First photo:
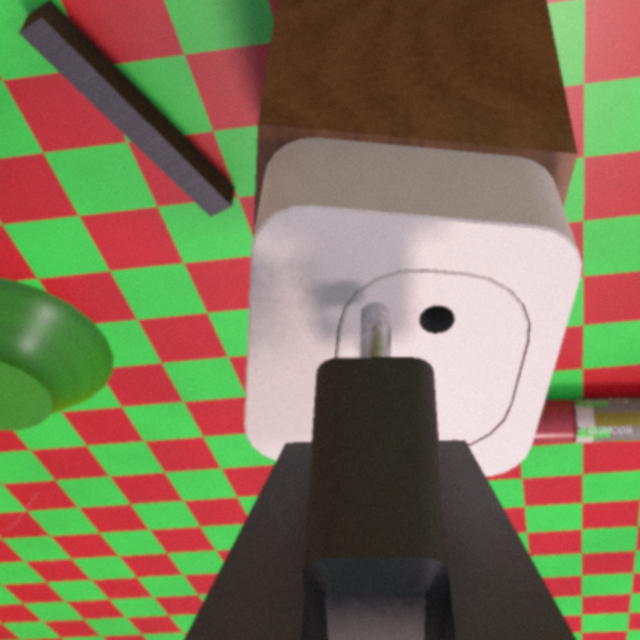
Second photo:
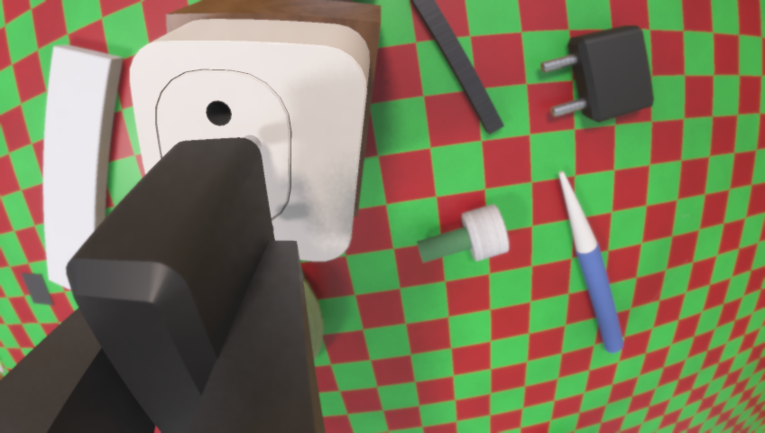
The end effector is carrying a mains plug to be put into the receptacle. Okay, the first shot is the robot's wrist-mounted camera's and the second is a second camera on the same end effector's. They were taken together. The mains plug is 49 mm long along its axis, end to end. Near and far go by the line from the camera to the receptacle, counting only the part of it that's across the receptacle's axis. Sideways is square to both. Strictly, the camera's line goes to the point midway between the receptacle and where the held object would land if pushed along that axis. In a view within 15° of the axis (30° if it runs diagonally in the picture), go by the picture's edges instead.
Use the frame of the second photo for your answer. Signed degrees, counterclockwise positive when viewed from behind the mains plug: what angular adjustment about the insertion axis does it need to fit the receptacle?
-7.0
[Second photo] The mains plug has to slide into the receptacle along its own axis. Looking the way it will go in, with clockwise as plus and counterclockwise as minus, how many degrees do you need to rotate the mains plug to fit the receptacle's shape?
+7.0°
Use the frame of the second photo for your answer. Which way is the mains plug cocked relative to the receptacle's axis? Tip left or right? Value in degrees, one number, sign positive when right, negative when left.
+2.1
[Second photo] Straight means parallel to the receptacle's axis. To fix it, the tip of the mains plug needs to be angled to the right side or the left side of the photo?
It needs to be angled to the left side.
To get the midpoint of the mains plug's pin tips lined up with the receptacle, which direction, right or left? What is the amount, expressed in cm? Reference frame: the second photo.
Left, 0.99 cm
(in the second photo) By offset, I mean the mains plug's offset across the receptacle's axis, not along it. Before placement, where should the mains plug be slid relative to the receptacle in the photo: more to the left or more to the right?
It should be slid more to the left.
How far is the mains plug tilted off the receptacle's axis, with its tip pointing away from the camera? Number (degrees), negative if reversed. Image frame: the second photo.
+4.1
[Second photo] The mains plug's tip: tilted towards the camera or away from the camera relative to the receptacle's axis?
Away
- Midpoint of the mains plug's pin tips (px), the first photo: (376, 358)
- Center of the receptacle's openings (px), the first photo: (428, 367)
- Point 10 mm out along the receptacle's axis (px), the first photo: (431, 410)
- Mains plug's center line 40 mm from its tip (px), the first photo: (376, 596)
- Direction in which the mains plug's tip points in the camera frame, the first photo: [0.01, -0.64, 0.77]
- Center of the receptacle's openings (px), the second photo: (221, 155)
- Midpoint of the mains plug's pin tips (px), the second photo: (258, 187)
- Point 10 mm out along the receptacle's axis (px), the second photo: (205, 180)
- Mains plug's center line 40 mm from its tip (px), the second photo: (189, 338)
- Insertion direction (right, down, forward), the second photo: [0.00, -0.60, 0.80]
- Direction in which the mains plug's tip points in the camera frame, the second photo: [-0.01, -0.53, 0.85]
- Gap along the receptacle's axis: 0.43 cm
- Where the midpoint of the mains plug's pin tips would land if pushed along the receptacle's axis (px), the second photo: (262, 176)
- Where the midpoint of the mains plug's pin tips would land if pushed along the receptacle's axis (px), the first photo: (375, 340)
